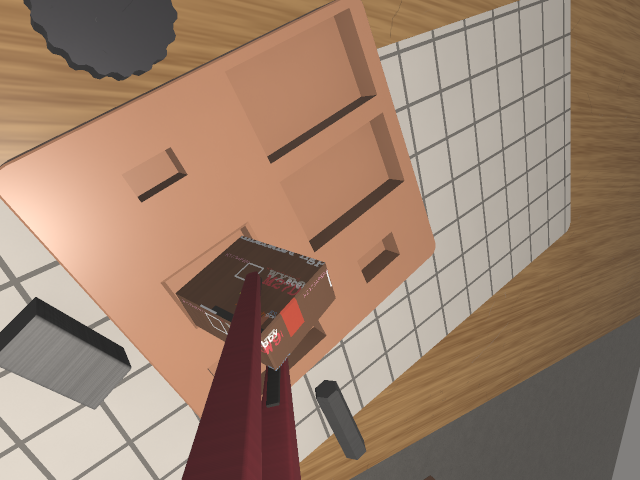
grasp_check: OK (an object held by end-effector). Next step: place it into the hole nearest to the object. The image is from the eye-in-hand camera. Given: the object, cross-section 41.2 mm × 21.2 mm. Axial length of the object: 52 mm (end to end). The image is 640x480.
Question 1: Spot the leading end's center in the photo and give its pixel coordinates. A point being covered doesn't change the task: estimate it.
(218, 278)

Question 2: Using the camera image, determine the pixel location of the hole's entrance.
(222, 274)

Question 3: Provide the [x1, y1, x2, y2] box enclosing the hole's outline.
[166, 226, 270, 324]

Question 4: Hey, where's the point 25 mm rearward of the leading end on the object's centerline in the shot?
(255, 294)

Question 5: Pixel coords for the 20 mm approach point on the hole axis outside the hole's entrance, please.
(237, 286)

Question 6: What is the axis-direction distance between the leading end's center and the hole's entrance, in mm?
20.4

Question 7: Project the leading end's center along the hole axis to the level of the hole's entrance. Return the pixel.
(203, 267)

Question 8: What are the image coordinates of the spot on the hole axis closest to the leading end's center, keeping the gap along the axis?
(238, 286)

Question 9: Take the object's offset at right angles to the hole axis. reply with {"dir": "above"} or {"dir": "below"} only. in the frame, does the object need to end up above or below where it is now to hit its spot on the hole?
{"dir": "below"}

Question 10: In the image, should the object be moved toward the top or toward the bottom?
Bottom

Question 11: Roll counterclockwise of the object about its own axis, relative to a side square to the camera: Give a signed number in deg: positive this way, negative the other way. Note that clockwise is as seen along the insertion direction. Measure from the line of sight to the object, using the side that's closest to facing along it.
-29

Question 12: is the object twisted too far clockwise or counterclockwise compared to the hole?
clockwise

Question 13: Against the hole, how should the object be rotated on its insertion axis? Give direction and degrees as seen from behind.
Anticlockwise 2°

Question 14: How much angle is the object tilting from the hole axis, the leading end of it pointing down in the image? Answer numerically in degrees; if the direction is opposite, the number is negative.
-4

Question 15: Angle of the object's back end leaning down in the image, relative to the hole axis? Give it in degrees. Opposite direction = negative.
4

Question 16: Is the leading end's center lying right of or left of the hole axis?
left
